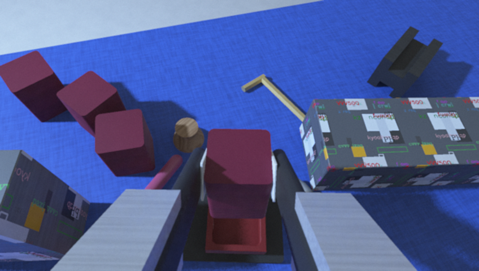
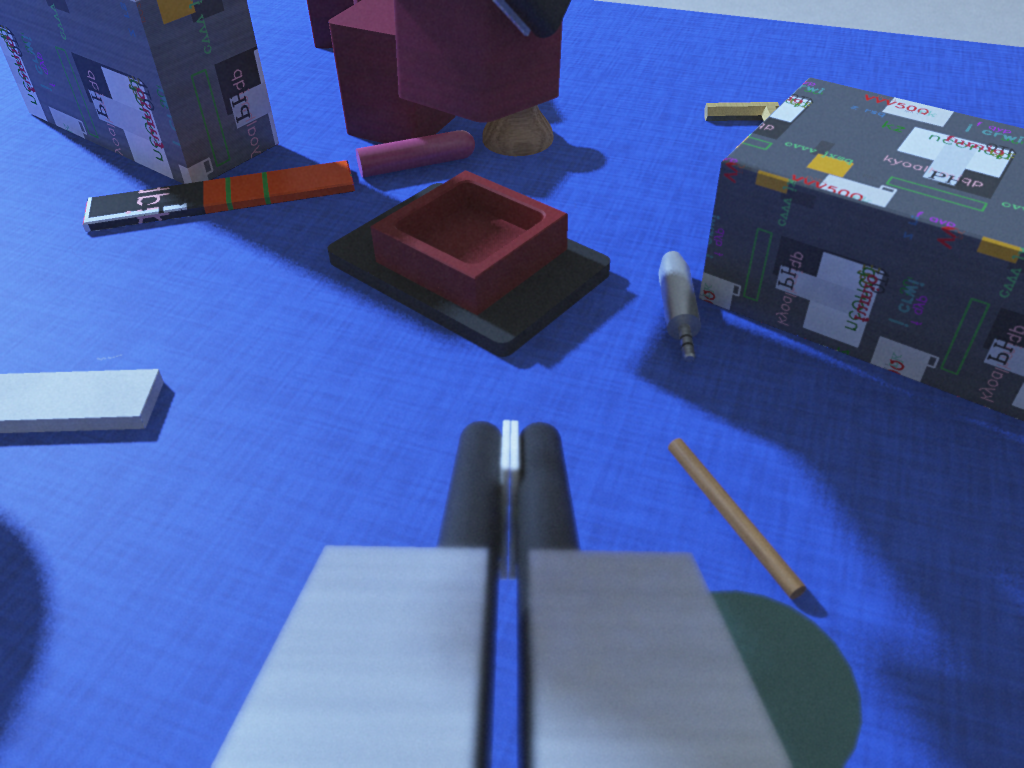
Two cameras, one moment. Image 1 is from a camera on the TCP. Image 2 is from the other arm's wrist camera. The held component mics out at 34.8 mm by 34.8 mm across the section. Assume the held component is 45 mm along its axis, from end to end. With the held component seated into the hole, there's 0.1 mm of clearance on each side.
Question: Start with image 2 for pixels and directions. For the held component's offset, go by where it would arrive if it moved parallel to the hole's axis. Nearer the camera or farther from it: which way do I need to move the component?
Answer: Nearer the camera.

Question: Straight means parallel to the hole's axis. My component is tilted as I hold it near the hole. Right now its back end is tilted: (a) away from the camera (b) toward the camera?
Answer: a

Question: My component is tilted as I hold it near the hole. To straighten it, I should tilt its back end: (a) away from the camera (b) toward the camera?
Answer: b

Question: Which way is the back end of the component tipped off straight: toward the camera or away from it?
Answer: The back end is tipped away from the camera.

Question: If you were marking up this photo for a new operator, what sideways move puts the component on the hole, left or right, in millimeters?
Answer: Left, 4.9 mm

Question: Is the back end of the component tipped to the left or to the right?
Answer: right

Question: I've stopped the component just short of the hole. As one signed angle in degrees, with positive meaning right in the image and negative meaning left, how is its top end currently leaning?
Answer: 3°

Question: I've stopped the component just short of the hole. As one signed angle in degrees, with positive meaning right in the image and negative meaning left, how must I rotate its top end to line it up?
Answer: -3°
